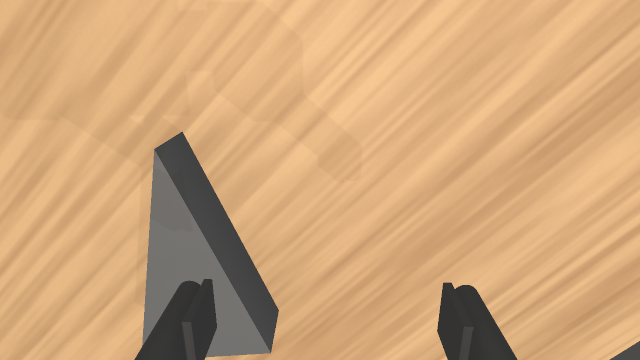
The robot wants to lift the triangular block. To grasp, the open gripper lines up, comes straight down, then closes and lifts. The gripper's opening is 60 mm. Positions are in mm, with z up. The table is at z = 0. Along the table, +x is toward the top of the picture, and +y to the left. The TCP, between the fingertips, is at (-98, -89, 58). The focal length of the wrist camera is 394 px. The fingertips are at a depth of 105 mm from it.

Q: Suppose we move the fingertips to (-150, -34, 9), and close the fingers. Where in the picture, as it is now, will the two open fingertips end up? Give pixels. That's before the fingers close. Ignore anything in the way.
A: (131, 329) and (268, 332)

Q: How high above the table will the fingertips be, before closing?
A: 9 mm

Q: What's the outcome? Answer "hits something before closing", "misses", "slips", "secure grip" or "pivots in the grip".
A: hits something before closing
